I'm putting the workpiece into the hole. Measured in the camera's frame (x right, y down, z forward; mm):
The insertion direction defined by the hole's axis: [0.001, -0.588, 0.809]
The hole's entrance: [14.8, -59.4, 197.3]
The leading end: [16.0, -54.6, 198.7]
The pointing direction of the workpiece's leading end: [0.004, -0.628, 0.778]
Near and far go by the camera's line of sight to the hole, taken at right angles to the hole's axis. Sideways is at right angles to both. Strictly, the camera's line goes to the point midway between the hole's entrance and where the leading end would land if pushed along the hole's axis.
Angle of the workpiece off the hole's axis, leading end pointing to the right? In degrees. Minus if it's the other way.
0.8
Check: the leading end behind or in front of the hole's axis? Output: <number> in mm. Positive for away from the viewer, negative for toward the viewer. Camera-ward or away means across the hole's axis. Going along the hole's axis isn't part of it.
5
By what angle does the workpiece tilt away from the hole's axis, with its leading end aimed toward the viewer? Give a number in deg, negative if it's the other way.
2.8
